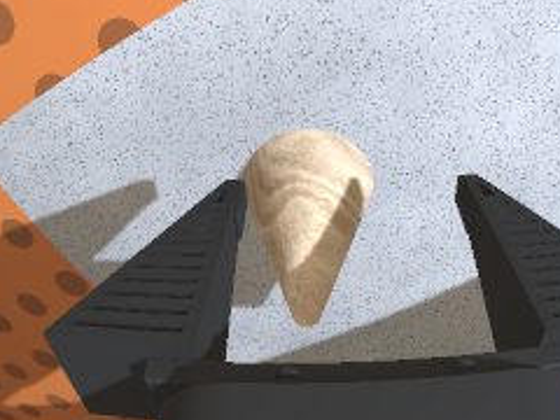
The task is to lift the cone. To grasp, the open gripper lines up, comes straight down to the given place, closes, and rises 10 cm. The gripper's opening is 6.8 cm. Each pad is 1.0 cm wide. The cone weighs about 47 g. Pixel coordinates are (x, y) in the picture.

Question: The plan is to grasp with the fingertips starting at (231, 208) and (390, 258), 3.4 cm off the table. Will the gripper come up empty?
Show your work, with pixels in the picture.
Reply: Way in: clear.
The fingers overlap it by 4.3 cm from their tips.
Width at the pads: 3.5 cm
Once gripped, the pads press on it about 20° from head-on.
Weight: about 47 g
Center of mass: (307, 217), 0.1 cm horizontally from the middle of where it's gripped
The pads can hold that.
Answer: No
